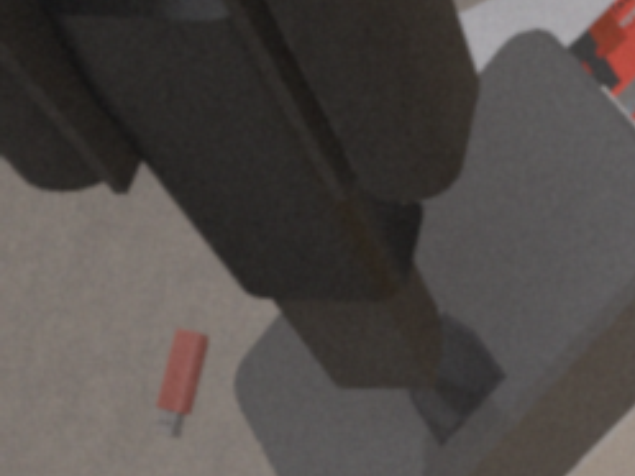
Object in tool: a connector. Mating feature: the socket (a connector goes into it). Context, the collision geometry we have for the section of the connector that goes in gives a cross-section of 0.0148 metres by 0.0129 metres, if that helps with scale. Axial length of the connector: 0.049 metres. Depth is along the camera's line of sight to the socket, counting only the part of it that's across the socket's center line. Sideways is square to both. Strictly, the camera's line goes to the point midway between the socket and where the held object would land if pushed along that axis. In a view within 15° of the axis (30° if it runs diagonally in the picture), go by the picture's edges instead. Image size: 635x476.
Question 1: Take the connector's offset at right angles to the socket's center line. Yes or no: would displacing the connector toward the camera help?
No
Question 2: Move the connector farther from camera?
Yes
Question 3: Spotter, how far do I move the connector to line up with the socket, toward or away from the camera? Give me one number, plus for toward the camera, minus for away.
-2.2 mm
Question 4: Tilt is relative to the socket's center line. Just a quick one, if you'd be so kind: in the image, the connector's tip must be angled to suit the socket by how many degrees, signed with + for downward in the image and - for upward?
-26°
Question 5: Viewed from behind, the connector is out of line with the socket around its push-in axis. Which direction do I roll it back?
Counterclockwise
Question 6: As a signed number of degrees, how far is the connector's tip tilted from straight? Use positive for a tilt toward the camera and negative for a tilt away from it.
-13°
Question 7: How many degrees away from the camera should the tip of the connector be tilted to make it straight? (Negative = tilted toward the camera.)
-13°
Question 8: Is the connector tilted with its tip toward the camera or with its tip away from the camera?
It's tilted 13° with its tip away from the camera.
